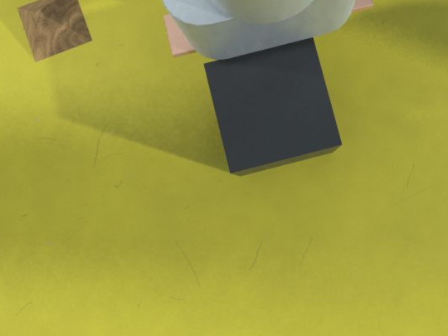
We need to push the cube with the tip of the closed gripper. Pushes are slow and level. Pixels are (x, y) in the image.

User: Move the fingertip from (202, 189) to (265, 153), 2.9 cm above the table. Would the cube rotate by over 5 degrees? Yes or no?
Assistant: Yes
